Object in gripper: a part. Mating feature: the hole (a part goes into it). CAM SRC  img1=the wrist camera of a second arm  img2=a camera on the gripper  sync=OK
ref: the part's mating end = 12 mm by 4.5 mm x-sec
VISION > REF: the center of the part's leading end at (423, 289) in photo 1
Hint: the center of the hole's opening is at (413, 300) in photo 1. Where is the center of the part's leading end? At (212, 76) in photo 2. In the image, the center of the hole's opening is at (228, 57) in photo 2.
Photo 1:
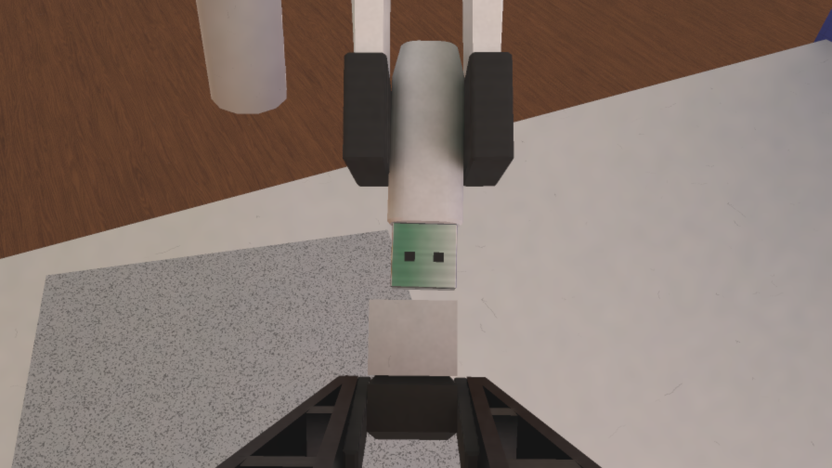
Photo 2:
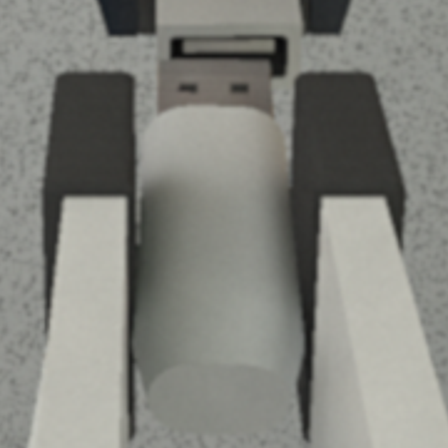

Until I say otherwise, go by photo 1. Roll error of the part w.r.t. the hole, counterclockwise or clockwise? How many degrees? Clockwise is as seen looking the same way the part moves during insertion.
1 degree clockwise

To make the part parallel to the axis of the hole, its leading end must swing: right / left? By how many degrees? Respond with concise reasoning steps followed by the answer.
Leading end at (423, 289)
30 mm back along its center line: (427, 132)
If it were straight, that would be at (424, 130)
The difference has a component of 2.4 px right
At about 5.23 px/mm, that's 2.4 / 5.23 = 0.5 mm
Its back end leans asin(0.5 / 30) = 1° that way, so its leading end points left
So: 1 degree right

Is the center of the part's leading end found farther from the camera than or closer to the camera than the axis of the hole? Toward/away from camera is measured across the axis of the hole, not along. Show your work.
Photo 1: leading end at (423, 289), hole at (413, 300)
Photo 2: leading end at (212, 76), hole at (228, 57)
Let g be the gap along the axis, d the offset away from photo 1's camera, and s the offset to the right in photo 1
s ≈ 1.8 mm
In photo 1 it looks 2.1 mm out along the axis: 1.0 g - 0.02 d = 2.1
In photo 2 it looks 2.0 mm out along the axis: 0.5 g + 0.86 d - 0.07 s = 2.0
Solving: g = 2.1 mm, d = 1.2 mm
So: farther

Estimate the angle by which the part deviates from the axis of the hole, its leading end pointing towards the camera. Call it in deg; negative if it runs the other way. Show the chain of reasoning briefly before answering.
Leading end at (423, 289)
30 mm back along its center line: (427, 132)
If it were straight, that would be at (424, 130)
The difference has a component of 1.6 px farther from the camera
At about 1.48 px/mm, that's 1.6 / 1.48 = 1.1 mm
Its back end leans asin(1.1 / 30) = 2° that way, so its leading end points closer to the camera
So: 2

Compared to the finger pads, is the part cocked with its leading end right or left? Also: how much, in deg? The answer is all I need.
2 degrees left

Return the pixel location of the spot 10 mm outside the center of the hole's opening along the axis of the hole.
(413, 245)

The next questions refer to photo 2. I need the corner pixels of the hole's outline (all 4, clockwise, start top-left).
(169, 35), (288, 35), (287, 78), (169, 78)

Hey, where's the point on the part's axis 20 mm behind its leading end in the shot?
(214, 190)

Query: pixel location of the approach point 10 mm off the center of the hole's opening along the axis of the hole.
(232, 106)

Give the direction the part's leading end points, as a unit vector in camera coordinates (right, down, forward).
[0.03, -0.44, 0.90]

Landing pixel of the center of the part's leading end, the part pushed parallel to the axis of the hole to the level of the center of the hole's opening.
(212, 66)

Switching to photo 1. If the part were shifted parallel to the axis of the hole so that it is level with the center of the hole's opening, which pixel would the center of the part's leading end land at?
(423, 300)

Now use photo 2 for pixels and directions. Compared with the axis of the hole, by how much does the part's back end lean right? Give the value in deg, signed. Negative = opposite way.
-1

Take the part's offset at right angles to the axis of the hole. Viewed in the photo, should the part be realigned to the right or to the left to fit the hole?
Right

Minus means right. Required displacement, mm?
-1.9 mm
